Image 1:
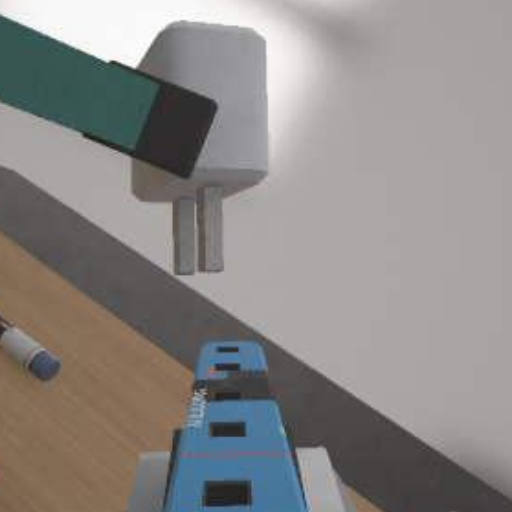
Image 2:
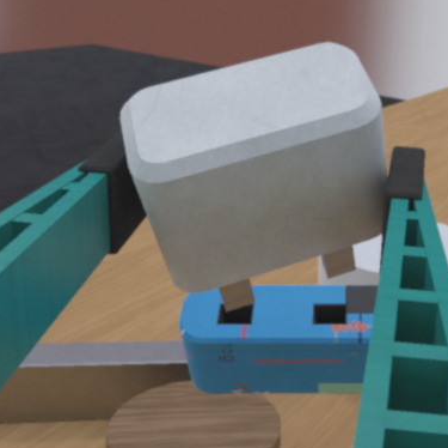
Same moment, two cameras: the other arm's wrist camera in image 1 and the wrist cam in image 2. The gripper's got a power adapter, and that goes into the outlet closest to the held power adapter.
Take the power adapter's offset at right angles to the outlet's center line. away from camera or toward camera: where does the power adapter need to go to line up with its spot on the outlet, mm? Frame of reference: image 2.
away from camera, 7.1 mm

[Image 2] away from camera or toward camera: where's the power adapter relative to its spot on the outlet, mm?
toward camera, 7.1 mm

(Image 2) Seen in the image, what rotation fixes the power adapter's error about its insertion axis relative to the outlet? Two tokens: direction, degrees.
clockwise 18

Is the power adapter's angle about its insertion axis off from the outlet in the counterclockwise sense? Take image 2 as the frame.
Yes.

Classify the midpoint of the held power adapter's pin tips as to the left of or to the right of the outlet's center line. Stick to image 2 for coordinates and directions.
right

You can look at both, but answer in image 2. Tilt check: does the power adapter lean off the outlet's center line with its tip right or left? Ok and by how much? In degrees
right, 5°

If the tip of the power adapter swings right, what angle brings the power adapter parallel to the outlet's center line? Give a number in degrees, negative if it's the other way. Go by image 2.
-5

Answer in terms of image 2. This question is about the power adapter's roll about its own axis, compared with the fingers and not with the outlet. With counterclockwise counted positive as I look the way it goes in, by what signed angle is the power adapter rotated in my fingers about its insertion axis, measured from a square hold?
25°

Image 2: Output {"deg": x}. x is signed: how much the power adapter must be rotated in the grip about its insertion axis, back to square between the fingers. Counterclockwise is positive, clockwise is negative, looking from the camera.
{"deg": -25}
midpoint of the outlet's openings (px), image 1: (227,357)
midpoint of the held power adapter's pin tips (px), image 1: (196,273)
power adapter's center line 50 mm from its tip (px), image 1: (192,62)
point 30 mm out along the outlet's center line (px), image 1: (224,231)
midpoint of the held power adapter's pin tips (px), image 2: (290,284)
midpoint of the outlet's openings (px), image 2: (283,314)
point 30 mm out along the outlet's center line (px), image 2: (275,230)
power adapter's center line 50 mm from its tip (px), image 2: (250,107)
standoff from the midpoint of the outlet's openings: 20.4 mm
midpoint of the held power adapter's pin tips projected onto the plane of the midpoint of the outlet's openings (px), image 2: (294,339)
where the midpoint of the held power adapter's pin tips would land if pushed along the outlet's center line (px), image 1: (198,360)
